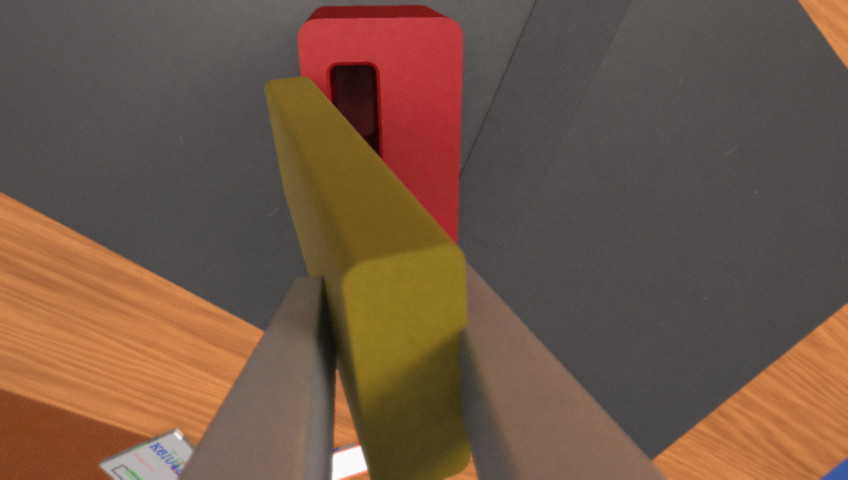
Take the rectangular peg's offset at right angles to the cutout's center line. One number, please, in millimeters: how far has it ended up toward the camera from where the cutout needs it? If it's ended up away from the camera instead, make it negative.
-6 mm

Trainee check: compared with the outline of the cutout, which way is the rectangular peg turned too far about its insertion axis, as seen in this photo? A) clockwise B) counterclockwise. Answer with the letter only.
B

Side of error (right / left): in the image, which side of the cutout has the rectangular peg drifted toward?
Left

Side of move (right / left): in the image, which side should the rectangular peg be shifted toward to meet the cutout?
Right

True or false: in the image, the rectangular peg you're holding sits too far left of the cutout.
True

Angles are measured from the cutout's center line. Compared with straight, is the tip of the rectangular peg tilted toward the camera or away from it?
The tip is tilted 3° away from the camera.

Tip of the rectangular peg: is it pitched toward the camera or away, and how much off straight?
Away, 3°

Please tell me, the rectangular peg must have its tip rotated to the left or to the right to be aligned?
To the right.
